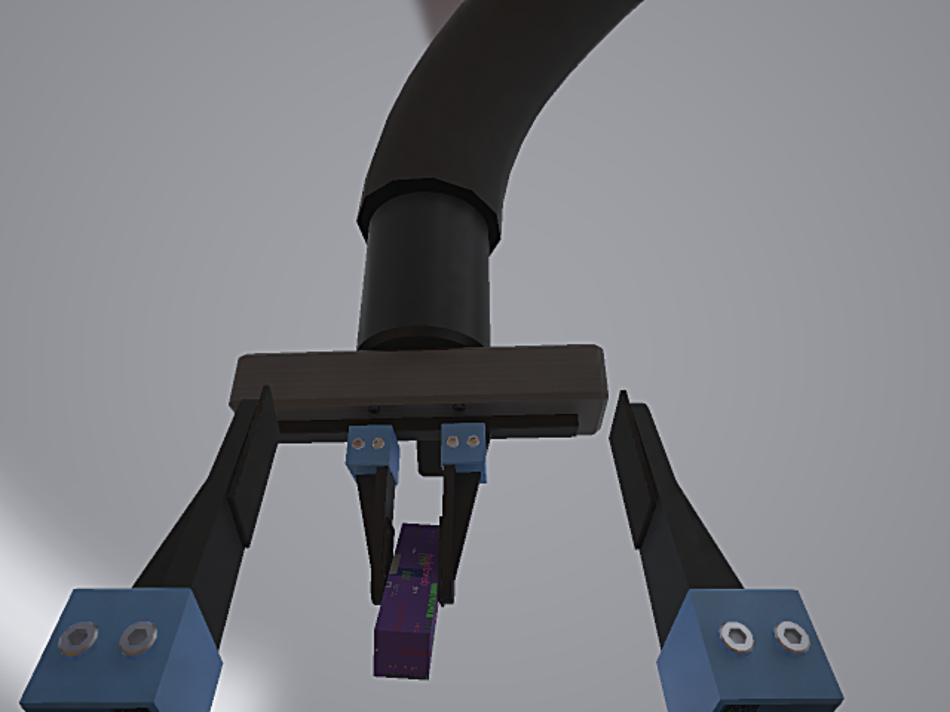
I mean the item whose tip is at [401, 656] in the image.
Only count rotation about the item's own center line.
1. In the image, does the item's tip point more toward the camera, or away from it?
Toward
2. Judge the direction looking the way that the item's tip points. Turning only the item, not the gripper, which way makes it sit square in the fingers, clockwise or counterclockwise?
Clockwise
